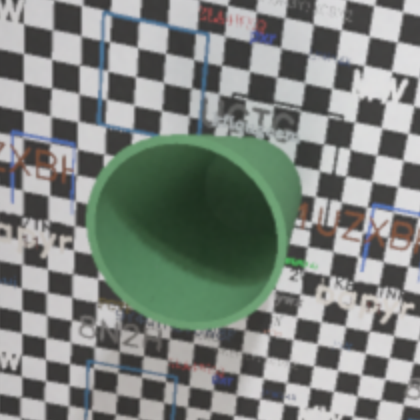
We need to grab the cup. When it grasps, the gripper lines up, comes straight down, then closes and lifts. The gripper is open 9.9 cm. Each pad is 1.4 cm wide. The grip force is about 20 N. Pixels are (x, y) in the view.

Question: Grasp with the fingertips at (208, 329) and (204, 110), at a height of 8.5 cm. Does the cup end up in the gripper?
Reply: Yes.
